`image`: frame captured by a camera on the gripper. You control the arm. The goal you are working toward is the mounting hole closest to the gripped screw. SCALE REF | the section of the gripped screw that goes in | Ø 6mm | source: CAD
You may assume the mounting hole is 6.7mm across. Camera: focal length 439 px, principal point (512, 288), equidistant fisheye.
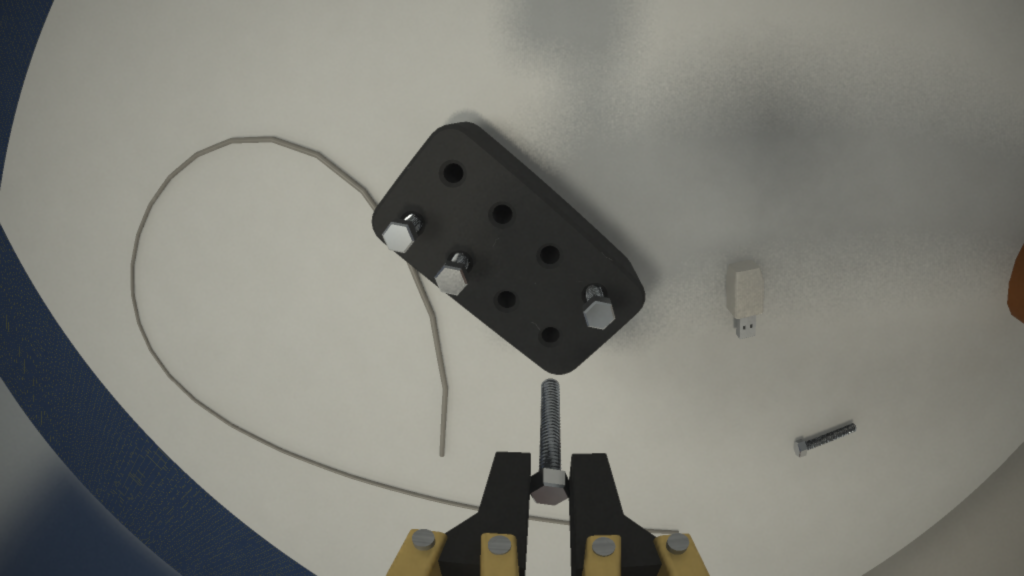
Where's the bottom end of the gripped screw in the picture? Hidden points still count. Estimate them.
(550, 384)
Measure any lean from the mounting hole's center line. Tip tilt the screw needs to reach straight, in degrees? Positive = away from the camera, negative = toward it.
+5.1°
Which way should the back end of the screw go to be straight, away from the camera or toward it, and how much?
Toward the camera, 5.1 degrees.
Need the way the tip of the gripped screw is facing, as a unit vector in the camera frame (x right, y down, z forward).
[0.07, -0.48, 0.88]
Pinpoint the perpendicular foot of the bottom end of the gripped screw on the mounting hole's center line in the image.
(551, 377)
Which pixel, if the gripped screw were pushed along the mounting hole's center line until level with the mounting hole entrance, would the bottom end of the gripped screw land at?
(549, 343)
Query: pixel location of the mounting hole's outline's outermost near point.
(550, 328)
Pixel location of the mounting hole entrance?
(550, 336)
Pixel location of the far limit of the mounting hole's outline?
(550, 344)
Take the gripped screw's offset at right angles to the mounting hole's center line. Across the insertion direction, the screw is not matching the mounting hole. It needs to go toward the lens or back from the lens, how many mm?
Toward the lens, 2.7 mm.
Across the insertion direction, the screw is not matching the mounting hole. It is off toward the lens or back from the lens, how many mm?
Back from the lens, 2.7 mm.
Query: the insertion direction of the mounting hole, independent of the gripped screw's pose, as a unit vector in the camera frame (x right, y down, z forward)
[0.07, -0.39, 0.92]
